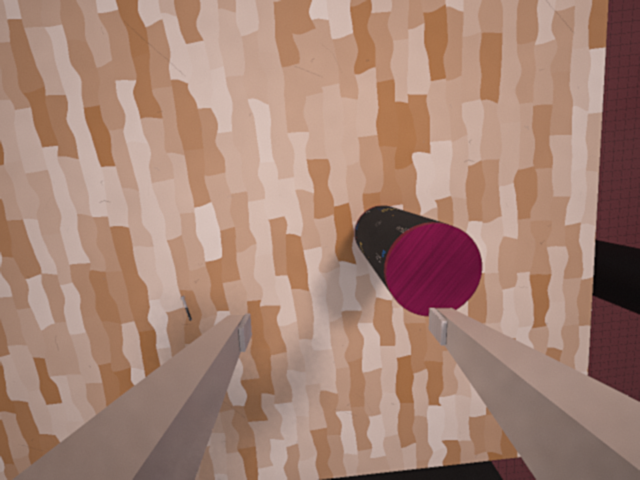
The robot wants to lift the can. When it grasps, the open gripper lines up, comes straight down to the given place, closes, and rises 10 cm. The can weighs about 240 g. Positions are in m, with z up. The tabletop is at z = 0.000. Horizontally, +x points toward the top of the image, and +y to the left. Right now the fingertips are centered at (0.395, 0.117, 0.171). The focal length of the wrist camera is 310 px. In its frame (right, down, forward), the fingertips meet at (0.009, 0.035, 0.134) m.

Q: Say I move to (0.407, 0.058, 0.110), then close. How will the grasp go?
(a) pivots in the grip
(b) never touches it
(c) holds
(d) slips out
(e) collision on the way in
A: c

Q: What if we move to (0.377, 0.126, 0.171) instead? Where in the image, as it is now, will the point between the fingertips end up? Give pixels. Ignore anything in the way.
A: (320, 361)
